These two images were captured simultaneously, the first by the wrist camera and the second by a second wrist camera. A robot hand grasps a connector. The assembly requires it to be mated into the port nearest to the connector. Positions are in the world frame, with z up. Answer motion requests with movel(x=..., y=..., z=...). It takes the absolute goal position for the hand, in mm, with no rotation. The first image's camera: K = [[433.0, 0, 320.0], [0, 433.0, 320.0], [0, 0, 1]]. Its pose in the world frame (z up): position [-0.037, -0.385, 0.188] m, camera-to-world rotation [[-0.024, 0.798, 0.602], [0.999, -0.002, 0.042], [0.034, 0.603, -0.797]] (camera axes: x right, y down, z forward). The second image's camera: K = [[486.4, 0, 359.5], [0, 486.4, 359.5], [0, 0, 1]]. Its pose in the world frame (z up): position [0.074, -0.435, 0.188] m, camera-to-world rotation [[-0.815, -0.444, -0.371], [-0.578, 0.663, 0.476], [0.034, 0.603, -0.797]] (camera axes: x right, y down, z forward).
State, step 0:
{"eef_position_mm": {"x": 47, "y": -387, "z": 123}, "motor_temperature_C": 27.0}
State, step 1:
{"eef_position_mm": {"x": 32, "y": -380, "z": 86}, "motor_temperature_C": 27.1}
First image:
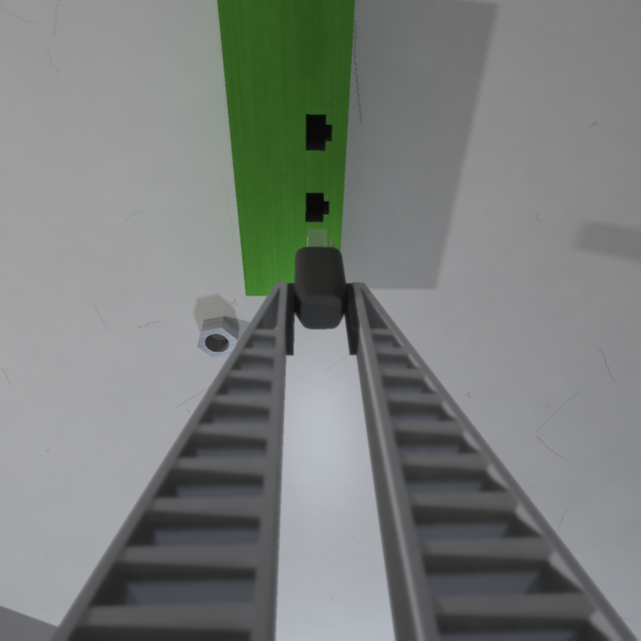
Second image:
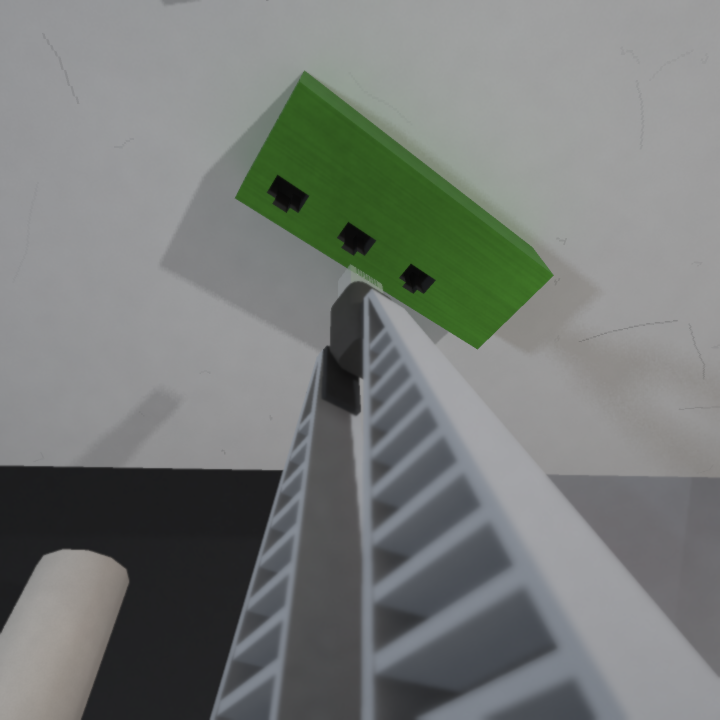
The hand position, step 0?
{"x": 47, "y": -387, "z": 123}

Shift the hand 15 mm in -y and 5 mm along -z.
movel(x=32, y=-395, z=81)

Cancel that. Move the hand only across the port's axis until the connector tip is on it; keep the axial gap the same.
movel(x=32, y=-380, z=86)
